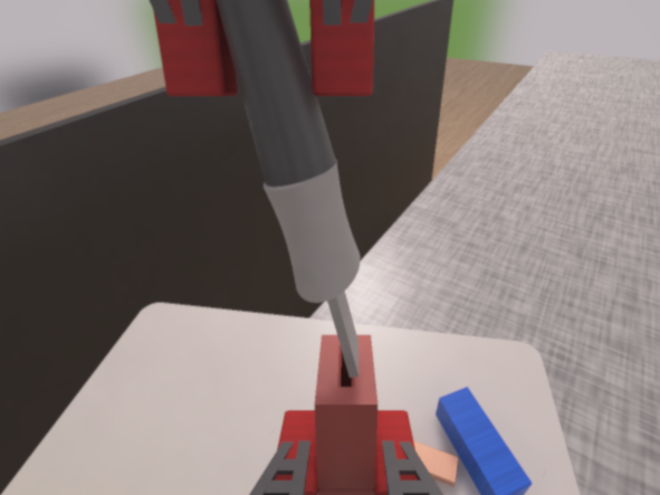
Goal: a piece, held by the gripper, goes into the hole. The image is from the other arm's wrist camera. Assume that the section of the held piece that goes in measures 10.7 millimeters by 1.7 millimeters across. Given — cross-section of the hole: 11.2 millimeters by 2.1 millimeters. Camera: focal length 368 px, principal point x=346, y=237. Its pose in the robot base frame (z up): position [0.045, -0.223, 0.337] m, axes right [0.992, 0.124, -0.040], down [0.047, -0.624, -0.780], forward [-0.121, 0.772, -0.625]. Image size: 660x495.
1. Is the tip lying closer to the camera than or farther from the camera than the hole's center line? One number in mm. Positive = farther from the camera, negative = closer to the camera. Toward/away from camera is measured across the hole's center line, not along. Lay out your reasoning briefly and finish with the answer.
Tip at x=354, y=358, hole at x=346, y=364
Gap along the axis ≈ 2.6 mm
Pushed straight in, it lands at x=354, y=369
Its miss has a component of 4.2 px closer to the camera
Scale that way ≈ 3.46 px/mm
Offset = 4.2 / 3.46 = 1.2 mm
So: -1.2
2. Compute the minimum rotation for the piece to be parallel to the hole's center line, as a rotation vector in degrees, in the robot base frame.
[-2, 13, -4]
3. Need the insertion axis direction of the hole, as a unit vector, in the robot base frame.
[0.00, -0.31, -0.95]
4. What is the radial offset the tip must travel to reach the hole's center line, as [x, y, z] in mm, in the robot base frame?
[-1.8, 1.0, -0.3]
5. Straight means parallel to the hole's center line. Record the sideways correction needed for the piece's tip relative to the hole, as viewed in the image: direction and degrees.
Left, 13°
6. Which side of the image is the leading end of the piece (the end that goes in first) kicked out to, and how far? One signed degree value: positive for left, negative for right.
-13°
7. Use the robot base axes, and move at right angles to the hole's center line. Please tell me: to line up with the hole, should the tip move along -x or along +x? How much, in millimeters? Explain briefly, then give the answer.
Move right ≈ -1.6 mm, along [0.99, 0.11, -0.04]
Move farther from the camera ≈ 1.2 mm, along [-0.12, 0.95, -0.30]
x: -1.6 × 0.99 + 1.2 × -0.12 = -1.7 mm
So: 1.7 mm -x
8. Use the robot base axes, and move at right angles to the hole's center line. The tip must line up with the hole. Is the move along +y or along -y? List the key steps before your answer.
Move right ≈ -1.6 mm, along [0.99, 0.11, -0.04]
Move farther from the camera ≈ 1.2 mm, along [-0.12, 0.95, -0.30]
y: -1.6 × 0.11 + 1.2 × 0.95 = 1.0 mm
So: +y
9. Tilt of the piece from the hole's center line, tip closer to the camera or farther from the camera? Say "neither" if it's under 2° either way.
neither
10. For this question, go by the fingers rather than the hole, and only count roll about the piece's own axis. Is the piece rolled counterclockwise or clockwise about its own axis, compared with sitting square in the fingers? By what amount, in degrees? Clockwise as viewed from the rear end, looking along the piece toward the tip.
0°
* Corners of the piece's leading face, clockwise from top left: x=350, y=342, x=358, y=341, x=358, y=376, x=350, y=377
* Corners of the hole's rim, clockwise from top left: x=341, y=347, x=351, y=347, x=352, y=385, x=340, y=385
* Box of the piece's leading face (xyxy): [350, 341, 358, 377]
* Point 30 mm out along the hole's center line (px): x=346, y=223
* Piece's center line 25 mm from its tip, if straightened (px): x=355, y=238
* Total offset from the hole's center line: 2.1 mm
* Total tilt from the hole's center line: 13°
